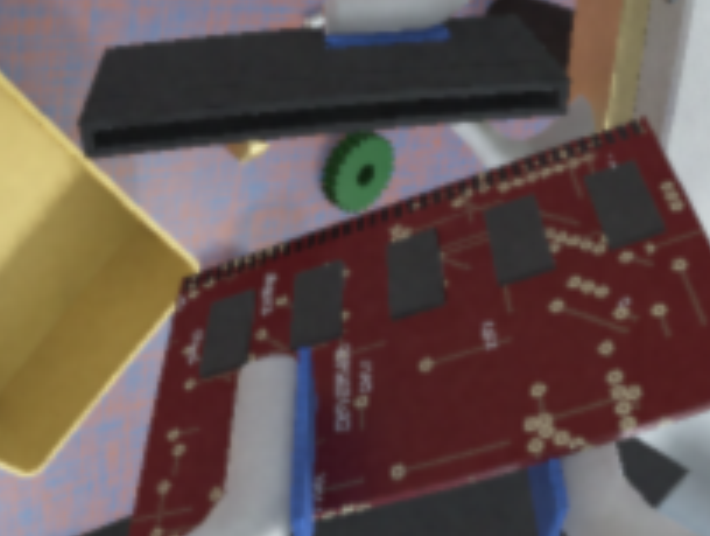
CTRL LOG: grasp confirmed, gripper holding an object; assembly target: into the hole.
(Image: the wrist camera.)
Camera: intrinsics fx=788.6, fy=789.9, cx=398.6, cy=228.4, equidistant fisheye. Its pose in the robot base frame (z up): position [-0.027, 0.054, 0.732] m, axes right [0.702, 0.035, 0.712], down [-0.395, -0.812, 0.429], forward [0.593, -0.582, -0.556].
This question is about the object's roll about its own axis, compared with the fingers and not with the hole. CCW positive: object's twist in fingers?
+23°
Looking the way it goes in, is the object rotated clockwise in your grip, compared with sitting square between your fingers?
No
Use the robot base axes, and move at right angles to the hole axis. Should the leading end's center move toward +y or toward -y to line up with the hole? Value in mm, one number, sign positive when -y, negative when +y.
-6
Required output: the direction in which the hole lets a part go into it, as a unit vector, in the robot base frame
[0.58, 0.00, -0.82]
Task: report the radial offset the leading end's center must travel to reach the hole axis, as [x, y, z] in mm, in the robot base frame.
[-7.0, 6.4, -4.9]
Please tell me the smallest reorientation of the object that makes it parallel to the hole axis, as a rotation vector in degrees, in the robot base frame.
[-3, 8, -2]
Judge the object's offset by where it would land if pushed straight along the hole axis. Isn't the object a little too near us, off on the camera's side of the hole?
No
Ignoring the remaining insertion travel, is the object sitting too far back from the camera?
Yes.
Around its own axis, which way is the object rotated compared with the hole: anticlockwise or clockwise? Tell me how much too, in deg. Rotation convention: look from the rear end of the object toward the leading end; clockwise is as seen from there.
23° anticlockwise
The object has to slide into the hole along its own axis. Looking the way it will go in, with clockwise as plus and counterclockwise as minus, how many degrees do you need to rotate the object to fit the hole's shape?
+23°
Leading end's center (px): (400, 203)
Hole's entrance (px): (330, 115)
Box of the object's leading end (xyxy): [190, 118, 636, 280]
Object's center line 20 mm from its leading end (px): (407, 299)
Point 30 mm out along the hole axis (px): (355, 223)
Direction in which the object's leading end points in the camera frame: [-0.04, -0.64, 0.77]
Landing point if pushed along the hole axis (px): (382, 147)
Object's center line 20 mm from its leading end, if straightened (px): (429, 291)
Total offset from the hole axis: 11 mm
